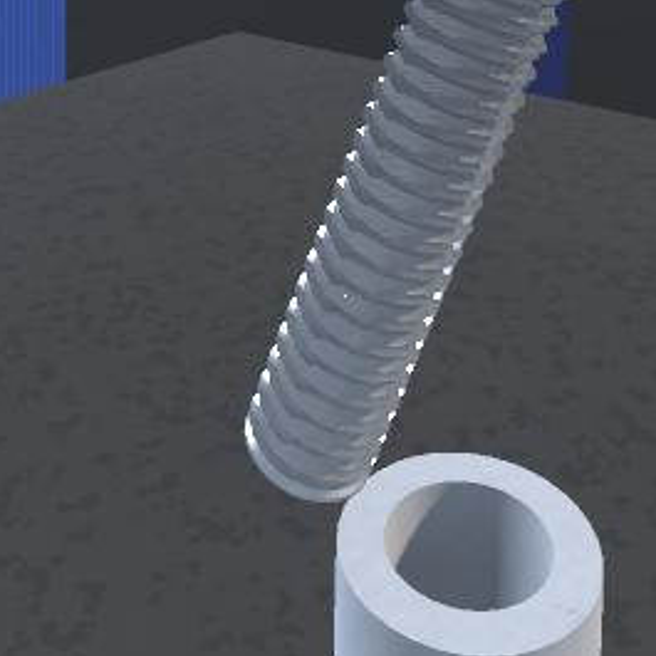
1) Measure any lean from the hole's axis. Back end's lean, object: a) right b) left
a
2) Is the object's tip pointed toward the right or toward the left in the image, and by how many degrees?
Toward the left, 19.0°
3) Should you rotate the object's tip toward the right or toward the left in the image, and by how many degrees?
Toward the right, 19.0°
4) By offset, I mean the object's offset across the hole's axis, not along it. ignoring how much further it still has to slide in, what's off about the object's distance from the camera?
it's too far
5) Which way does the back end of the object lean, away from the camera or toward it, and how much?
Toward the camera, 5.9 degrees.
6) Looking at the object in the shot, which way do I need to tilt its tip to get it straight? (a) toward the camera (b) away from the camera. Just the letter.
a
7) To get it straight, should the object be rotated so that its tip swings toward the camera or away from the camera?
Toward the camera
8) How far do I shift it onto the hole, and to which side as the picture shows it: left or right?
9.3 mm to the right
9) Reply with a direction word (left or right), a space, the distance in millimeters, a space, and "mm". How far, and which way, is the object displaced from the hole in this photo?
left 9.3 mm
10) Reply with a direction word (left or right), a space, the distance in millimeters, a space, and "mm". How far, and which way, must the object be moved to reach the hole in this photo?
right 9.3 mm
